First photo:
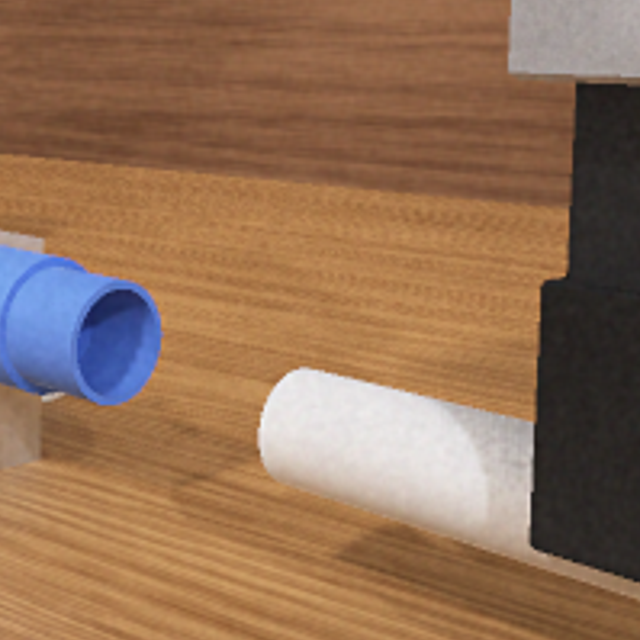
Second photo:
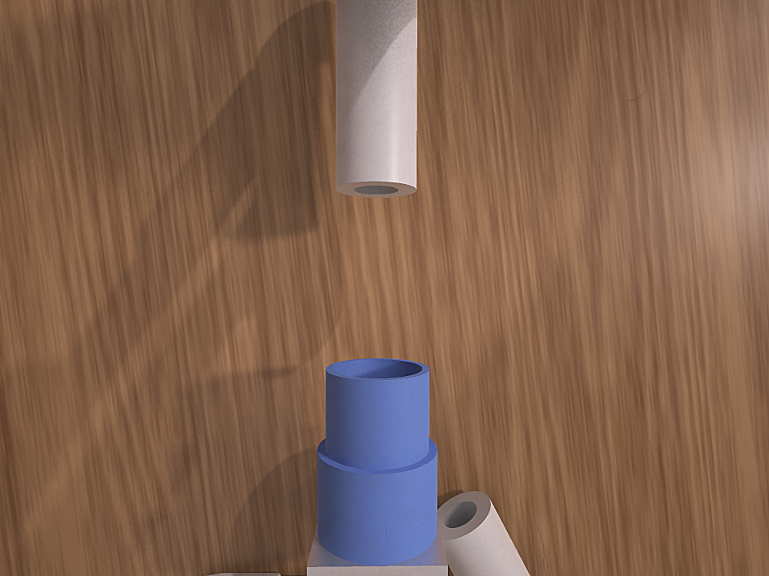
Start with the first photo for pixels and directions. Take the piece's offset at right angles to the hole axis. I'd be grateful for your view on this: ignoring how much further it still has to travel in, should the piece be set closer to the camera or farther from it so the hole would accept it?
closer
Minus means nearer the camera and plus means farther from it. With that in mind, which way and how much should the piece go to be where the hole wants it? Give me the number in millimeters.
-2.5 mm
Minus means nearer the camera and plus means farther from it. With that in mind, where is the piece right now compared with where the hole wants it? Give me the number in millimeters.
+2.5 mm
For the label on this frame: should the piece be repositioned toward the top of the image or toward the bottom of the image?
Top
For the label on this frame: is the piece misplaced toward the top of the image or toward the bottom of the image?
Bottom
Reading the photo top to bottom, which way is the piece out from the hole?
Toward the bottom
